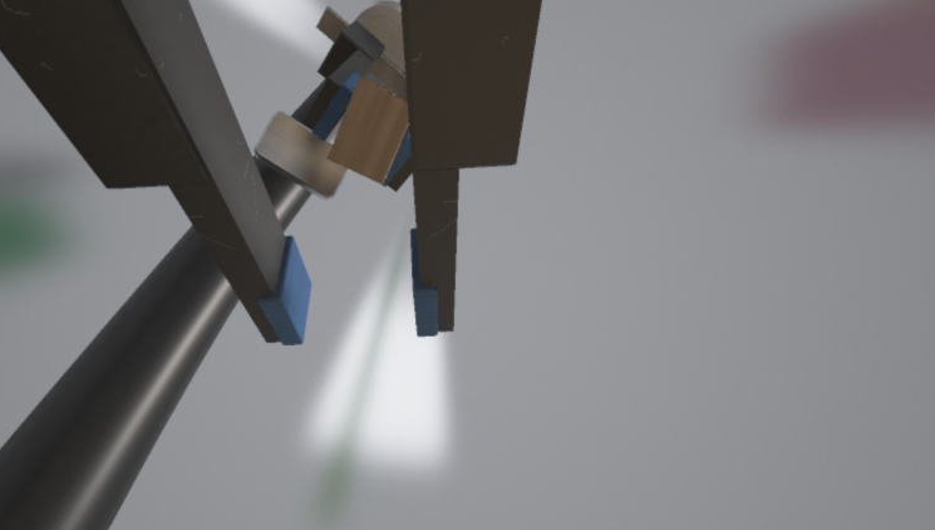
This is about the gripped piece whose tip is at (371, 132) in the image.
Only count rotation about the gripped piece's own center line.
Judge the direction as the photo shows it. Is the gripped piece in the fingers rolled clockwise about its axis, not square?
No
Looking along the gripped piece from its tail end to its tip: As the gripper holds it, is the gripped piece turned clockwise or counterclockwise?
Clockwise
